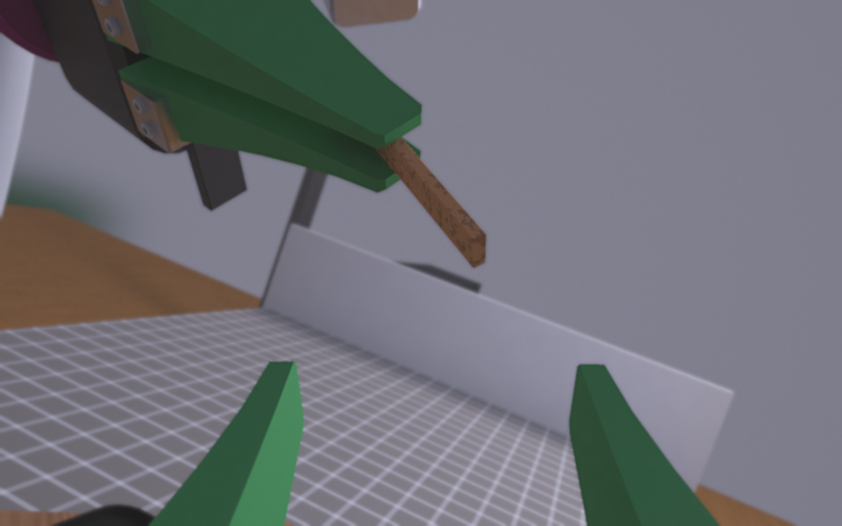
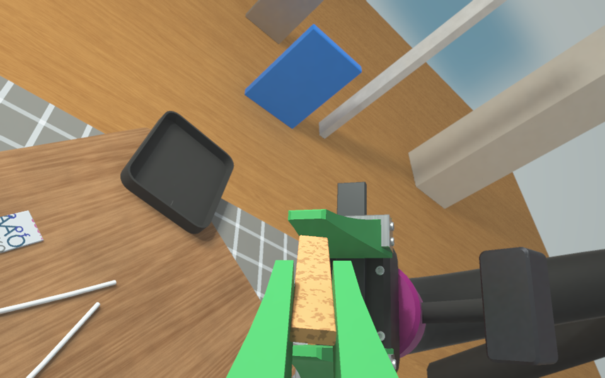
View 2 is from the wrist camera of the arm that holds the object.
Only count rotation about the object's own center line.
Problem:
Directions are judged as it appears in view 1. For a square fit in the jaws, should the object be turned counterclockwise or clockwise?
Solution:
Clockwise
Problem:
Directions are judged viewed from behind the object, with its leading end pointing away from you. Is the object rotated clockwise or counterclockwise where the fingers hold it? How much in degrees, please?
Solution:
Clockwise, 5°
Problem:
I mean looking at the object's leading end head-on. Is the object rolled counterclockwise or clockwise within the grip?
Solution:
Counterclockwise
